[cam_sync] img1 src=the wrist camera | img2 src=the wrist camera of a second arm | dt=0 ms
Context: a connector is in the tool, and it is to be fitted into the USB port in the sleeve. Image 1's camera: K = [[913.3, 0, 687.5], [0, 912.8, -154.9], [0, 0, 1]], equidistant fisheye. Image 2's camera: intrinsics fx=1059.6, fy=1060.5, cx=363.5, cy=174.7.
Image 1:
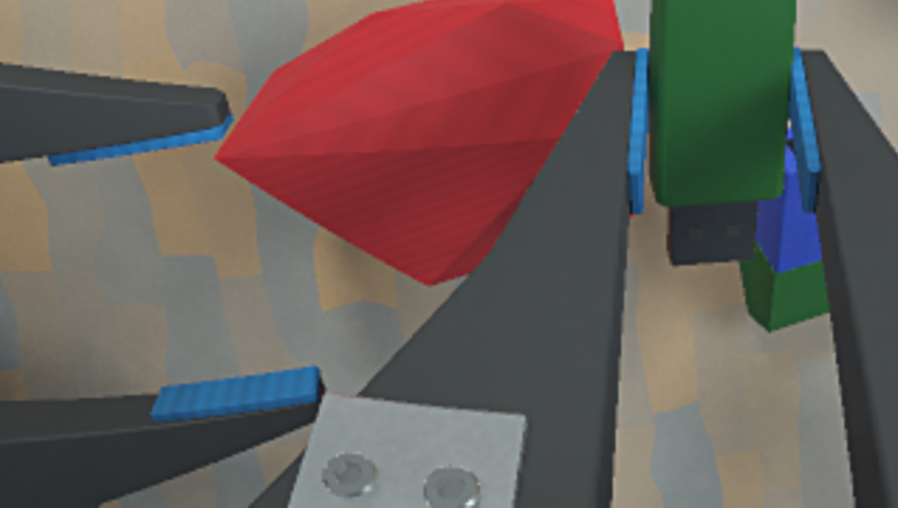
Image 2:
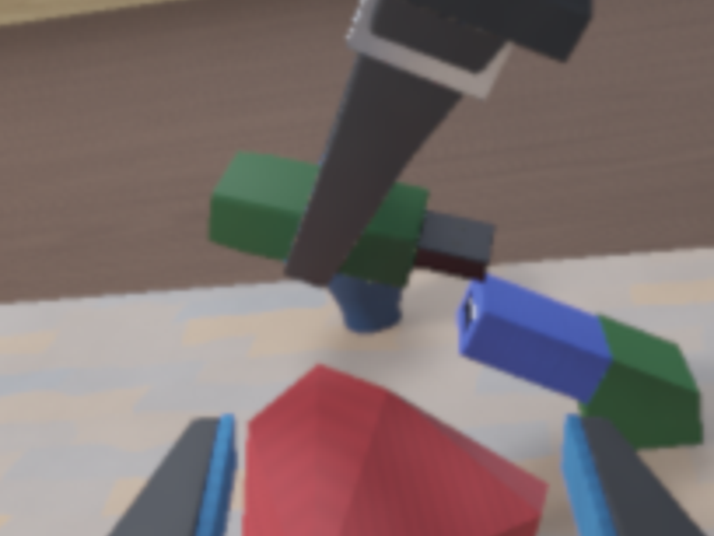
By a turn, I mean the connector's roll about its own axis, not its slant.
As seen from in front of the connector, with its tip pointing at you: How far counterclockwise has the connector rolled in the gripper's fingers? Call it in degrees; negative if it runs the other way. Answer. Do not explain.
-10
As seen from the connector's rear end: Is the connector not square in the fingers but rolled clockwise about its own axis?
No
